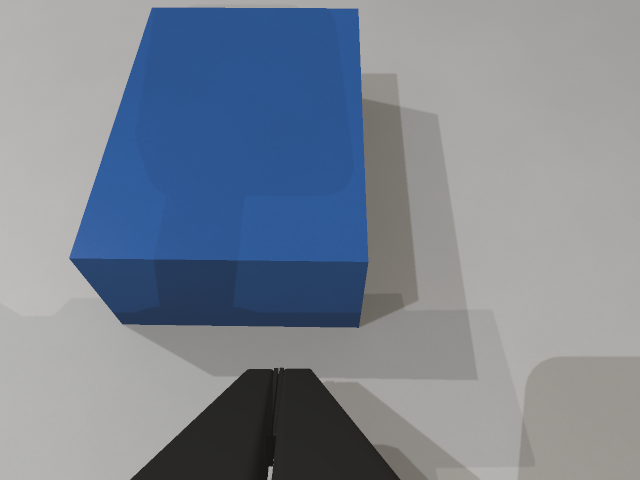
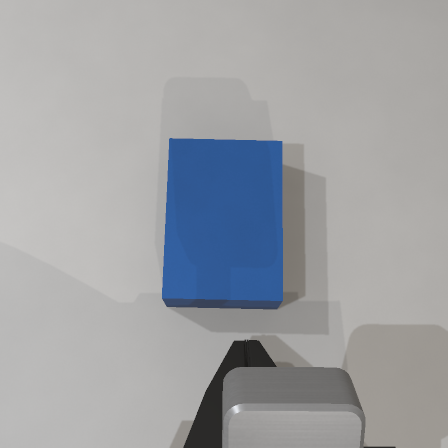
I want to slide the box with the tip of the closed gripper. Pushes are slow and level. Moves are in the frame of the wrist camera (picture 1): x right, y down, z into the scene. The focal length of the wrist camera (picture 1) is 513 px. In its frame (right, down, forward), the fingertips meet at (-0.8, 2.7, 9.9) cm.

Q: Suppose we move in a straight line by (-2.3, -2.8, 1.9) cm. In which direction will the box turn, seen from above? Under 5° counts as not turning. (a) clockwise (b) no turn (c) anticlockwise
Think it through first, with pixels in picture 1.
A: The push goes from (279, 382) to (186, 235).
In picture 1, it goes mostly up.
The center of mass is at (248, 156). Projected to the push's height, it's at (246, 147).
The push's line passes left of the center of mass.
Pushing up, left of the center of mass, turns it clockwise.
Answer: a
